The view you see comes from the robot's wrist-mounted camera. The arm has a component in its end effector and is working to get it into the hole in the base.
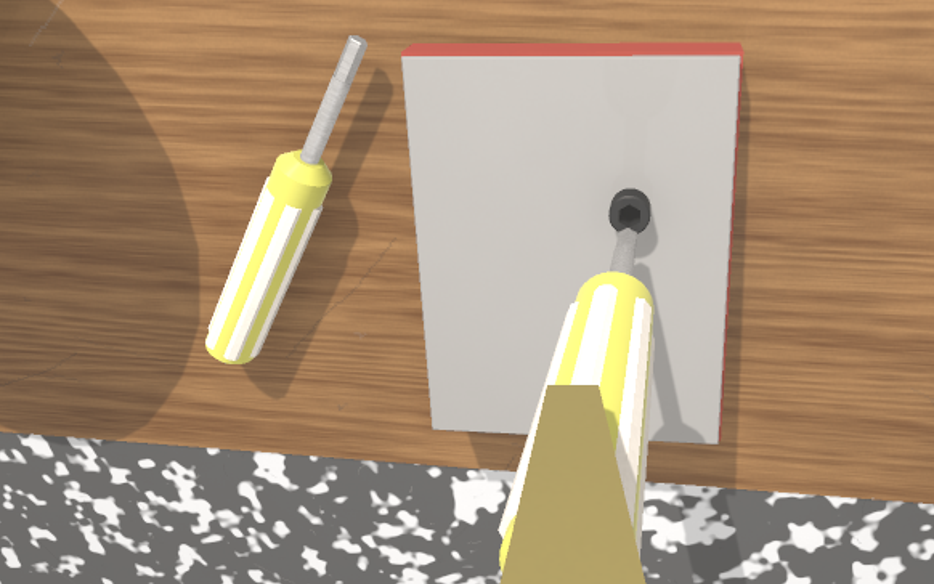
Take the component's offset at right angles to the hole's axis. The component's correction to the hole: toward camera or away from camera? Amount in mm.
Toward camera, 4 mm.

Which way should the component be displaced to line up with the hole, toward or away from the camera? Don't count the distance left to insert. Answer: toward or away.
toward
